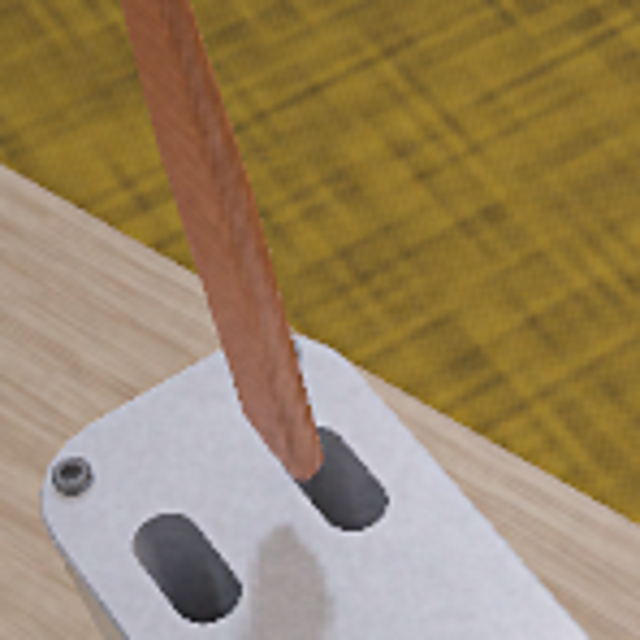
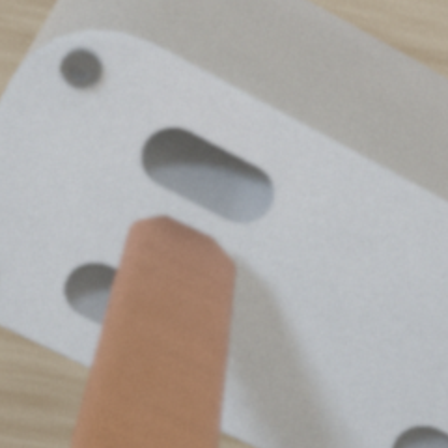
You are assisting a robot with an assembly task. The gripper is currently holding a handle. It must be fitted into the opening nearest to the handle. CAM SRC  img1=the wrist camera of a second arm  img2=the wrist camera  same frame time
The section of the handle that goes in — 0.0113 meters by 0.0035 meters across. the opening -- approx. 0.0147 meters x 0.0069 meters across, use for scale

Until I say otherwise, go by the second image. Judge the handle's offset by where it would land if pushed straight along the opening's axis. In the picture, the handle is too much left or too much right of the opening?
Too much left

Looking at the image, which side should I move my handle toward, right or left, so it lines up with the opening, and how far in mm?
Right, 1 mm

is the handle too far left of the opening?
yes

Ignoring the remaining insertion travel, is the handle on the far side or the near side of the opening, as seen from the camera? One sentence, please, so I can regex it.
It is on the far side.

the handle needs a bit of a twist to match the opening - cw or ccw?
cw
